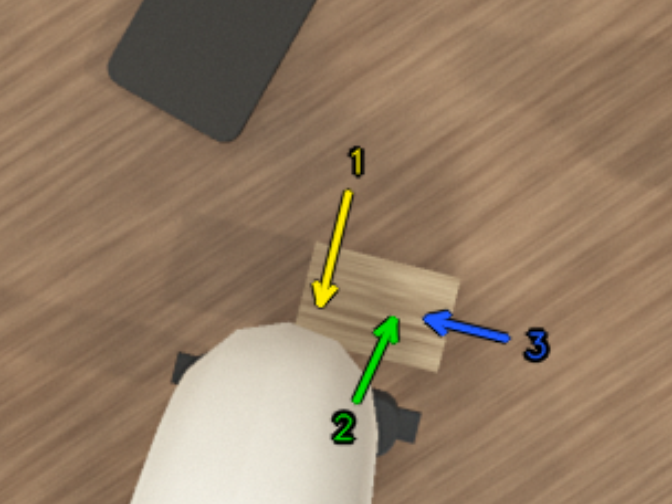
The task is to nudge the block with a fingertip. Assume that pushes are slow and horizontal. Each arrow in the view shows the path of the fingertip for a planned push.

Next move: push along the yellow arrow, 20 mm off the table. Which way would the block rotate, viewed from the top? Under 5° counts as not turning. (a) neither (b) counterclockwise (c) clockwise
b
